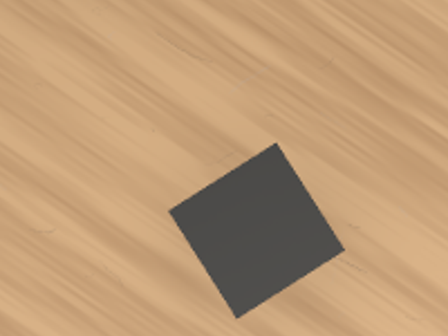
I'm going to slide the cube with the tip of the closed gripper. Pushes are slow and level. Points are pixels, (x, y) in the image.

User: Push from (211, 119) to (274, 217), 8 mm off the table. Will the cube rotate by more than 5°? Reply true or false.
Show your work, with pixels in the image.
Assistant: In the image, it goes mostly down.
The center of mass is at (259, 233).
The push's line passes right of the center of mass.
Pushing down, right of the center of mass, turns it clockwise.
Answer: true
